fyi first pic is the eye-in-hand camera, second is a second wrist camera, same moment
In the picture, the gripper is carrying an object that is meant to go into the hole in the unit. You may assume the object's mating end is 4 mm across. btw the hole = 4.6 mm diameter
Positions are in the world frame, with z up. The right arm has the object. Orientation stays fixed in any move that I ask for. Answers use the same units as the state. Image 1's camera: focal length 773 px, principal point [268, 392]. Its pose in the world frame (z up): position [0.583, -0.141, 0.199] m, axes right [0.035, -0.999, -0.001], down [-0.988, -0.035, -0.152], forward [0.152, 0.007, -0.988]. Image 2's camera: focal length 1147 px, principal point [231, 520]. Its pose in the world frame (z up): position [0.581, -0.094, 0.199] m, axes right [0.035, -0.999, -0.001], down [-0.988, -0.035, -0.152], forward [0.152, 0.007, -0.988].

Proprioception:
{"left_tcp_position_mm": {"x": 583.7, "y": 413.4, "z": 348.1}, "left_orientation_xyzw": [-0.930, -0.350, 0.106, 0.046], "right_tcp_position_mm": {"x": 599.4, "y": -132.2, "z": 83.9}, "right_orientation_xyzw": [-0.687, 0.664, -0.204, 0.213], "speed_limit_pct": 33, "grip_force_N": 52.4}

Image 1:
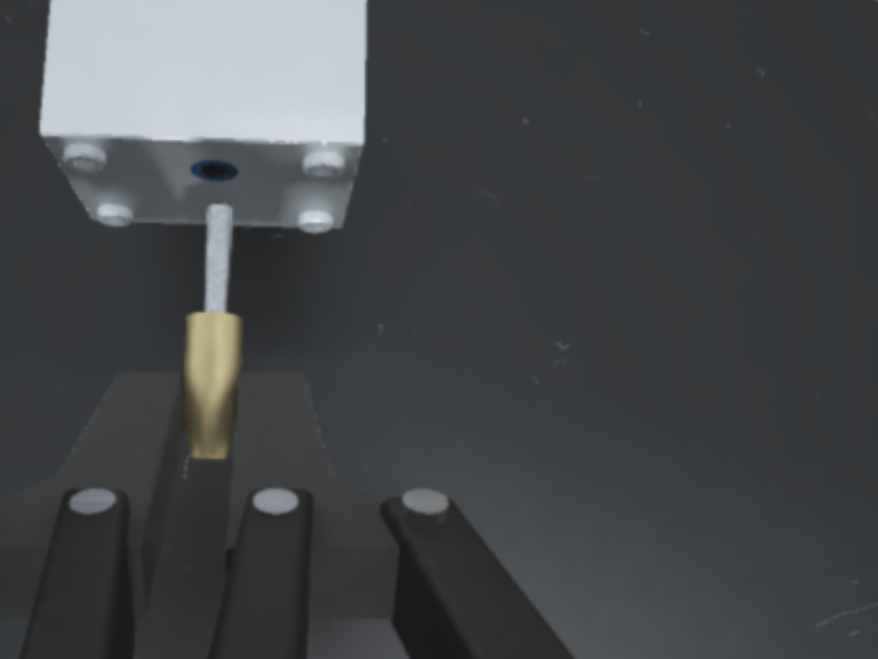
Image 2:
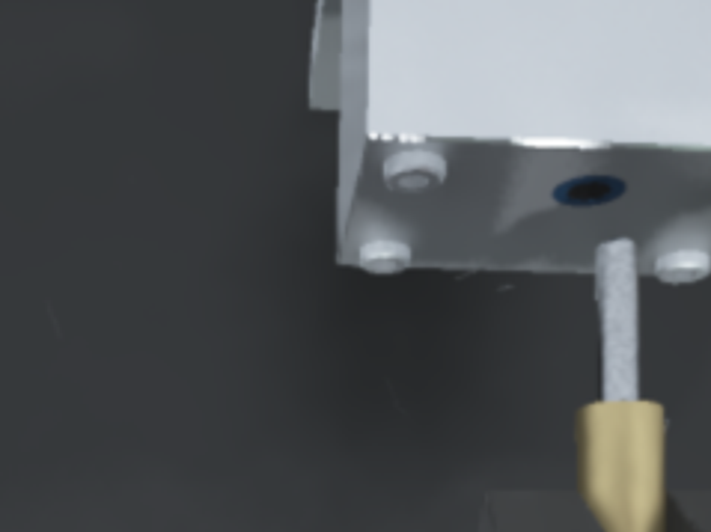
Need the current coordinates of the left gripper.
{"x": 583.7, "y": 413.4, "z": 348.1}

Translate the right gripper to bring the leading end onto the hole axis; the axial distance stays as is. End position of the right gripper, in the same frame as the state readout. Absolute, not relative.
{"x": 599.4, "y": -130.7, "z": 79.9}

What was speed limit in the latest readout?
33%
